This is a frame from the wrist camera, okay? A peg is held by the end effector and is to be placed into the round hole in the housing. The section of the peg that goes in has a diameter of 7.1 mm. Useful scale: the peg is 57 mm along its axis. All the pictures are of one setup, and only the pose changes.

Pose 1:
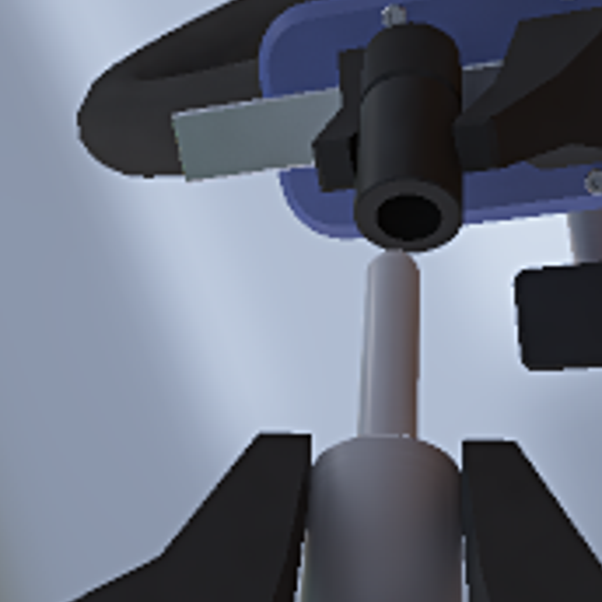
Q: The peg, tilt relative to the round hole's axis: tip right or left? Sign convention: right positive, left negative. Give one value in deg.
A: 0
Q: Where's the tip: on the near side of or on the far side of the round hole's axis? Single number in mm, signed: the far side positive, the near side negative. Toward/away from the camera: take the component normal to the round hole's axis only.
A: -1.0
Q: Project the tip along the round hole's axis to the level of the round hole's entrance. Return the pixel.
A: [395, 212]

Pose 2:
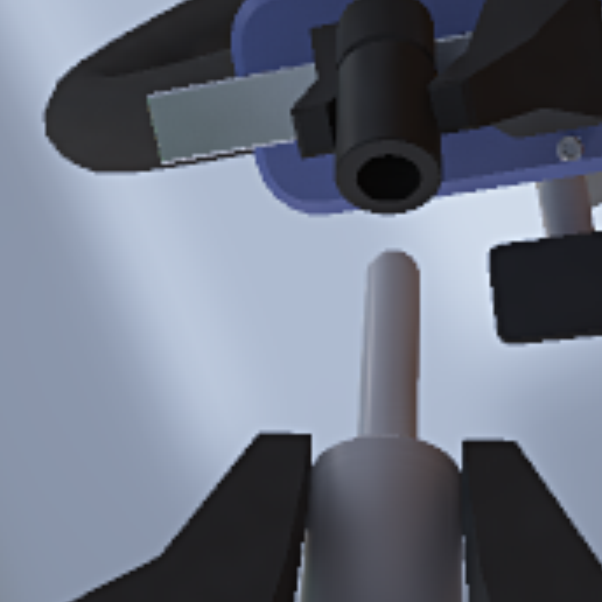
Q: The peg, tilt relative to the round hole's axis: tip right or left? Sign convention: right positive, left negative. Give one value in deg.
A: 2
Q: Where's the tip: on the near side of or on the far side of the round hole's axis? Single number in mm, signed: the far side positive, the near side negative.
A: 0.4
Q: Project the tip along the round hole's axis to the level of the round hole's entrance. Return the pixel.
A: [392, 180]

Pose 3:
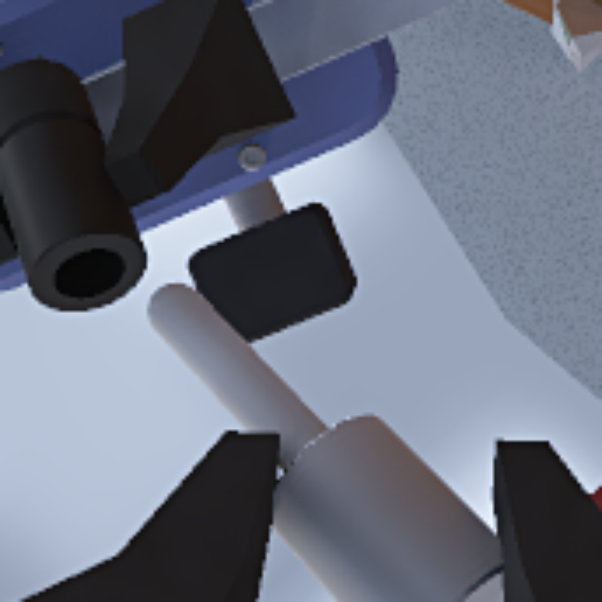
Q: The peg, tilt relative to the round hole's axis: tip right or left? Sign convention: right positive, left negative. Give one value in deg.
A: -18
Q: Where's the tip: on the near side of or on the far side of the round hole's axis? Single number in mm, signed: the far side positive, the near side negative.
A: 1.1
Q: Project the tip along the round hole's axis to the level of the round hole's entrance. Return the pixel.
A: [147, 260]

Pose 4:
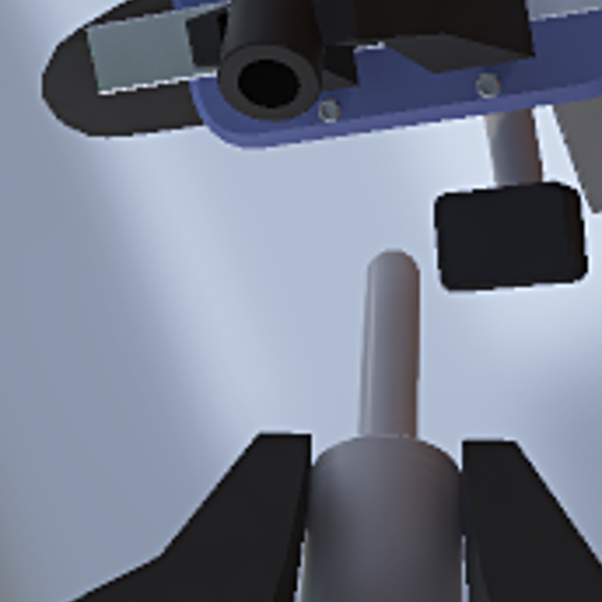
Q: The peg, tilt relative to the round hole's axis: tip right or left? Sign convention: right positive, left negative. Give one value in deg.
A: 0
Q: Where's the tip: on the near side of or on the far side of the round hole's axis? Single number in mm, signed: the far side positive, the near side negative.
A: 2.7
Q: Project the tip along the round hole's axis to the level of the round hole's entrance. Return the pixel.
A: [398, 110]

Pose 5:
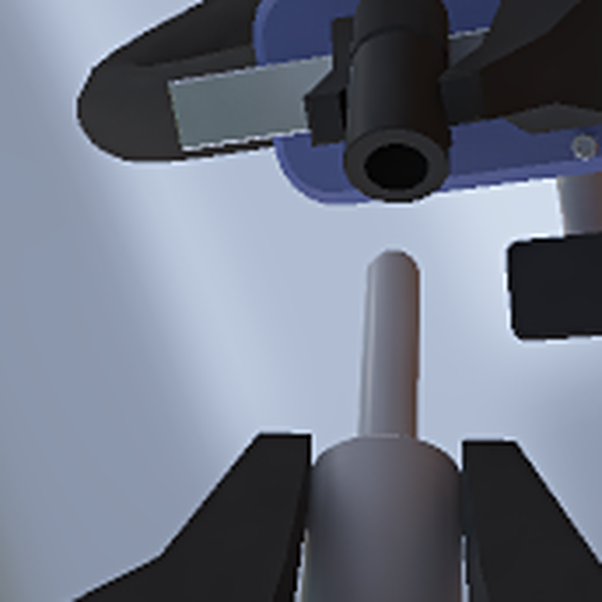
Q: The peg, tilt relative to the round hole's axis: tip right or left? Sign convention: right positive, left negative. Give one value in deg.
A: 0
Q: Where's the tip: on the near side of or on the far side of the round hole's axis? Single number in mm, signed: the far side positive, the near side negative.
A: 0.0
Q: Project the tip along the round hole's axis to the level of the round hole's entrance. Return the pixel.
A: [396, 167]

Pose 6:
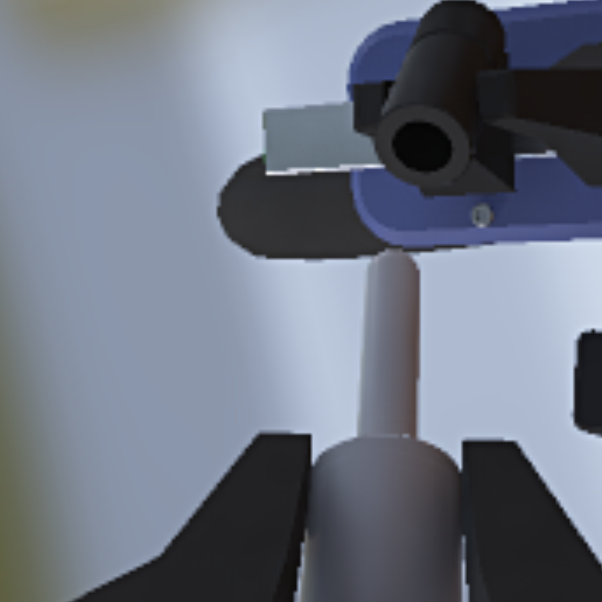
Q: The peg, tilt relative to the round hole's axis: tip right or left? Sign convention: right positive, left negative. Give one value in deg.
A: -13
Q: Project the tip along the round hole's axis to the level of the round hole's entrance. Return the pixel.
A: [431, 148]
